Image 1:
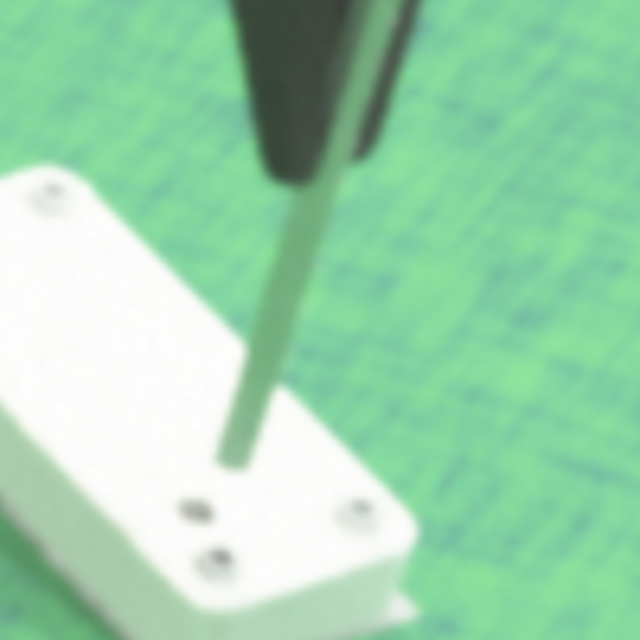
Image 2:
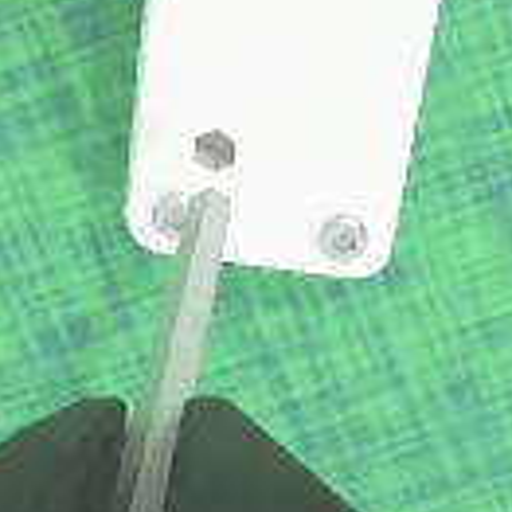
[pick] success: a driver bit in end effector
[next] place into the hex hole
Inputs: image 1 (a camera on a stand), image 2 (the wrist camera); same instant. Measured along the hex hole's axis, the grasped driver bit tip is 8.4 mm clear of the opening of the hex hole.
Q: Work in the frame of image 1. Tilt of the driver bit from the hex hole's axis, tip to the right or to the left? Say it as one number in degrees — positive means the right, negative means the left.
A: +0.5
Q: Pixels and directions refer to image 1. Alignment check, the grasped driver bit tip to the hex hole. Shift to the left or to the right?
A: Left
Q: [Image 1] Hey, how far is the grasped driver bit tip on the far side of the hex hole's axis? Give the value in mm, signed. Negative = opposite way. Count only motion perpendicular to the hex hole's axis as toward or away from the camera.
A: -1.2
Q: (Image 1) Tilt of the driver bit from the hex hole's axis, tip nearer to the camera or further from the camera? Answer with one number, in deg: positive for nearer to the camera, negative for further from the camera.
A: -2.8
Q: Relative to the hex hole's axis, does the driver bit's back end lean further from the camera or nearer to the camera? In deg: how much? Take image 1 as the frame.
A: Nearer, 2.8 degrees
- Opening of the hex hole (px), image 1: [195, 510]
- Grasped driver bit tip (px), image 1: [232, 462]
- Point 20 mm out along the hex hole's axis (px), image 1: [243, 362]
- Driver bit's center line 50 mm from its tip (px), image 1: [349, 85]
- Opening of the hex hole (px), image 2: [214, 151]
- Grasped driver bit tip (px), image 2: [211, 205]
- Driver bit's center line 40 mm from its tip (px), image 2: [158, 426]
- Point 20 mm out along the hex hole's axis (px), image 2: [201, 236]
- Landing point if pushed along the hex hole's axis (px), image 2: [216, 170]
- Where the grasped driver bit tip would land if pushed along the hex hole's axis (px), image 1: [212, 523]
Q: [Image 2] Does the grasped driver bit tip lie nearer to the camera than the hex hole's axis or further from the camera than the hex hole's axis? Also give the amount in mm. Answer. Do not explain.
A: Further, 2.3 mm
